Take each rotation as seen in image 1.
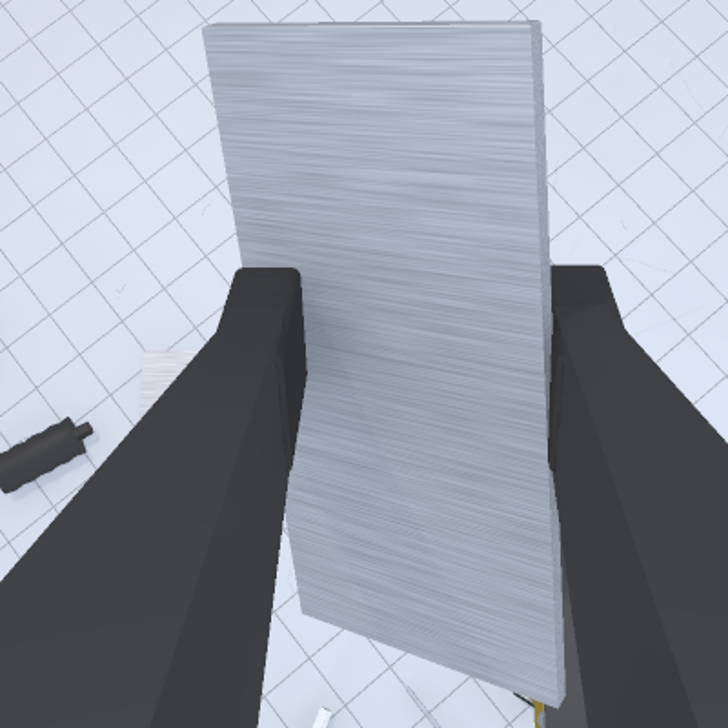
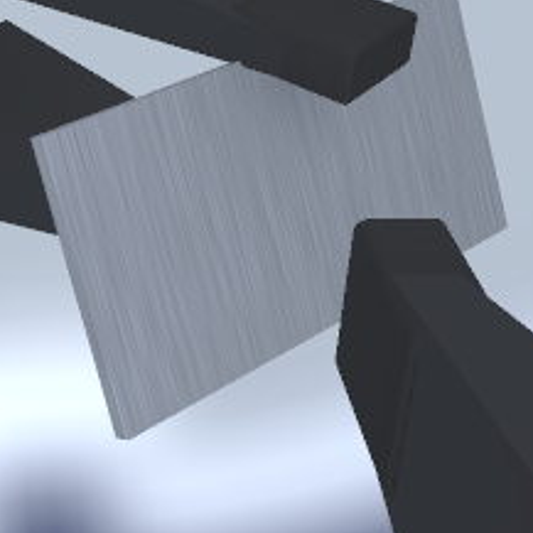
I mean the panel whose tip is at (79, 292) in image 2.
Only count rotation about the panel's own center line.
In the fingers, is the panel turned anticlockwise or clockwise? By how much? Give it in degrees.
Clockwise, 30.1°
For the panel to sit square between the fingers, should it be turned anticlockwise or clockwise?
Anticlockwise
